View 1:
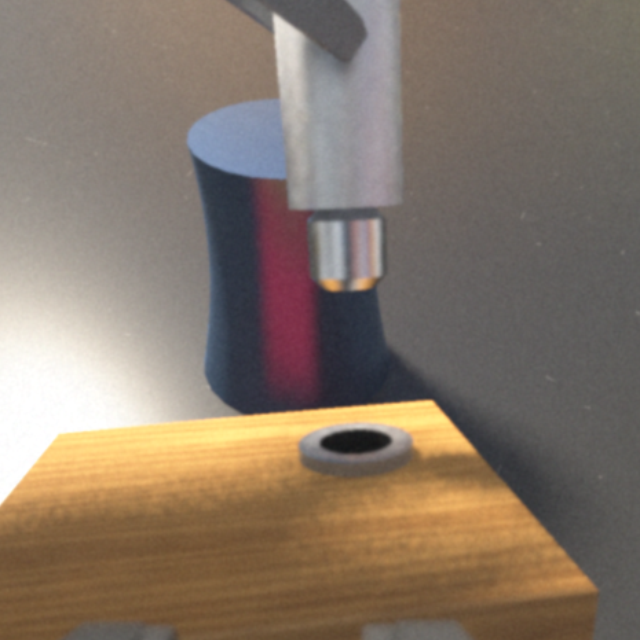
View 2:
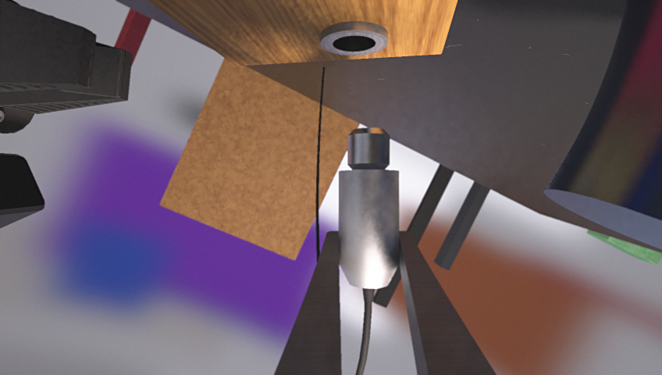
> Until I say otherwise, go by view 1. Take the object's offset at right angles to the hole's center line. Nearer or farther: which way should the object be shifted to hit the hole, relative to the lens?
Nearer
